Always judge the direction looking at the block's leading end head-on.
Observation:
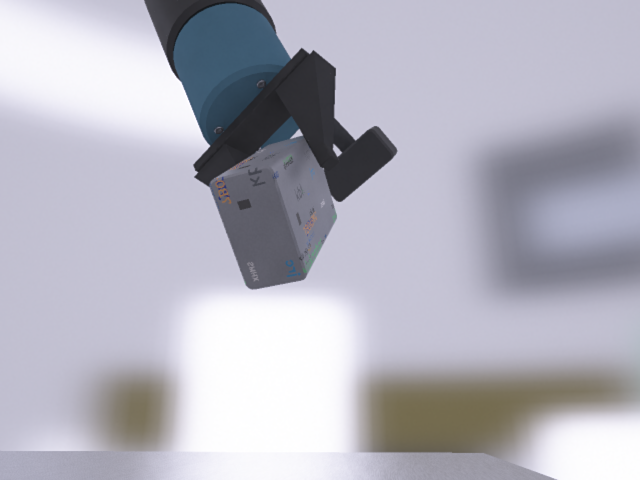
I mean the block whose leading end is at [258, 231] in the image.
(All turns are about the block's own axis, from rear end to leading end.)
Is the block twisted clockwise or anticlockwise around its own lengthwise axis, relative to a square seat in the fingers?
clockwise

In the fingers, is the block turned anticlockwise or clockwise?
clockwise
